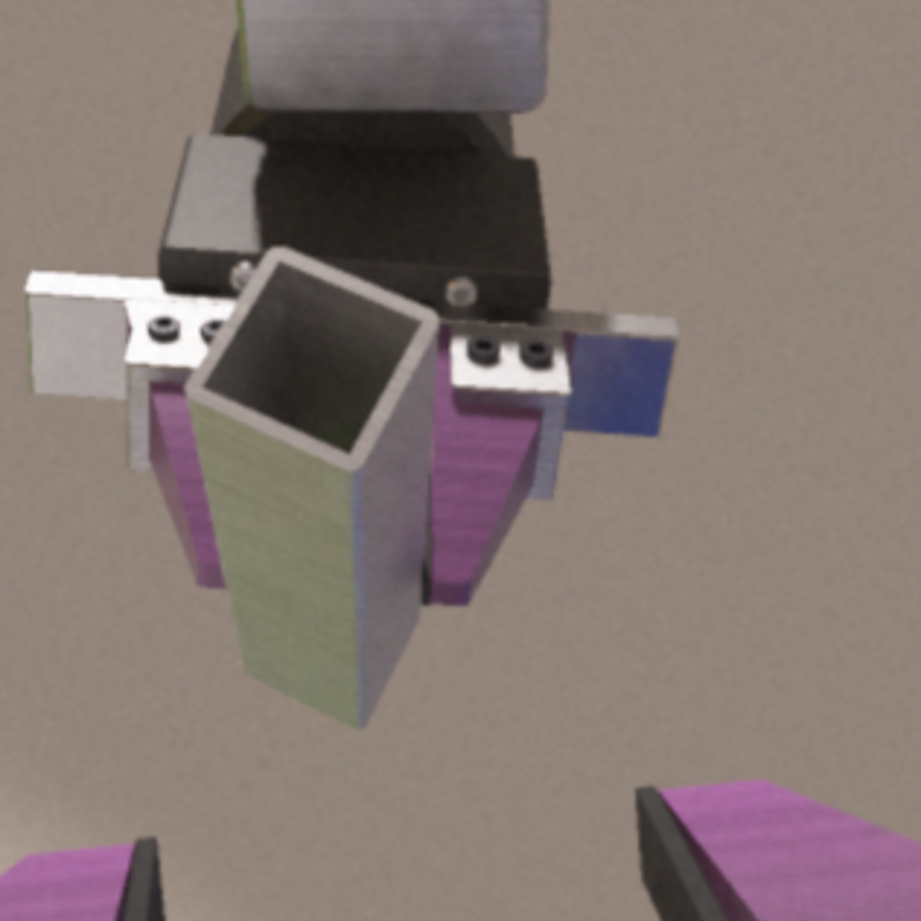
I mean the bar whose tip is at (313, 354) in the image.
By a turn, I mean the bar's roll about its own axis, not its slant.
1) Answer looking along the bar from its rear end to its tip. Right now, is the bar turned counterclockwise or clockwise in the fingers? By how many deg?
counterclockwise, 23 degrees

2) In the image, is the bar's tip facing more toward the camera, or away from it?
toward

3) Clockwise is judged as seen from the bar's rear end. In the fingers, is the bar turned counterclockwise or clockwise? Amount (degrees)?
counterclockwise, 23 degrees
